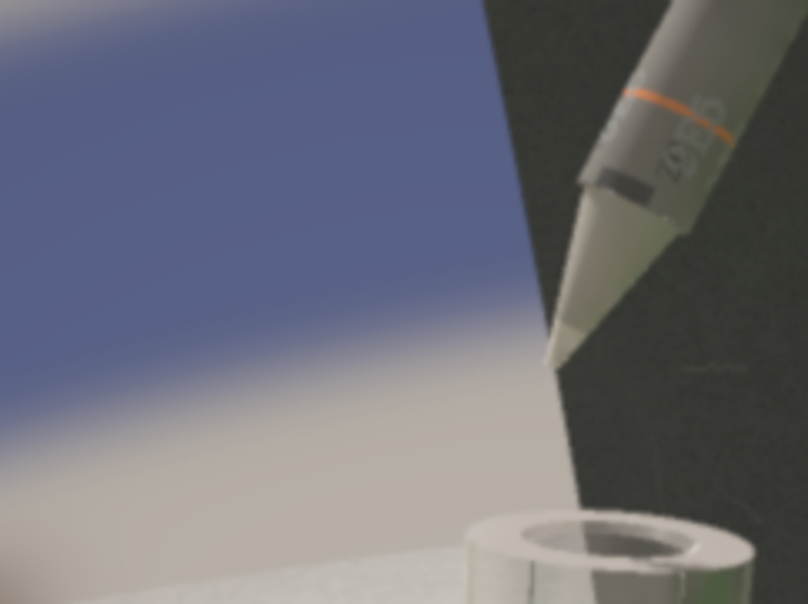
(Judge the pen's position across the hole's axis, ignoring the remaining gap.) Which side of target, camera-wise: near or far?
Near.
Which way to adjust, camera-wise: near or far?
Far.
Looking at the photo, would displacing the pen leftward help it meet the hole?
No
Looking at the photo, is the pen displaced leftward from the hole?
Yes
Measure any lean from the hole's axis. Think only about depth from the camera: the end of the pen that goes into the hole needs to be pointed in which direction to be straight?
Away from the camera
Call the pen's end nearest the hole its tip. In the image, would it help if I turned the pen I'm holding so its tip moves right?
Yes
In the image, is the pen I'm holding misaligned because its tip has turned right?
No
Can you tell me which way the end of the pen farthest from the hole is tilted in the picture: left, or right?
Right
